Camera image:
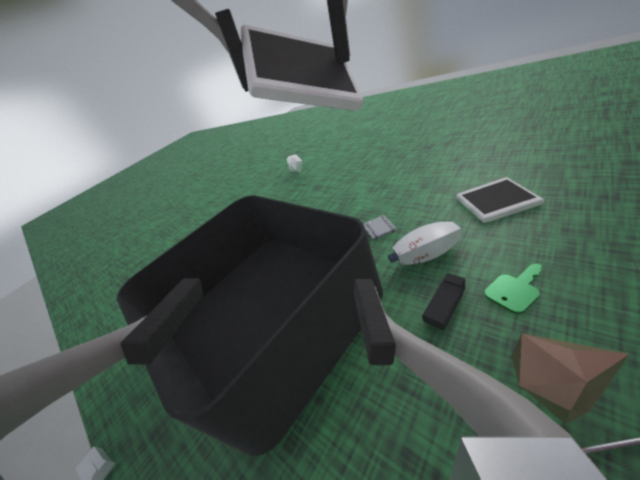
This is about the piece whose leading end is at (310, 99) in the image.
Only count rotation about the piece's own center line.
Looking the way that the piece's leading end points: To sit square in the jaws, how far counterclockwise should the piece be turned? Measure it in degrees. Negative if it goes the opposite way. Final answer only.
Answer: -26
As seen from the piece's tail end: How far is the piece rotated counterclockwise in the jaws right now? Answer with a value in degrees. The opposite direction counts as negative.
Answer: 26
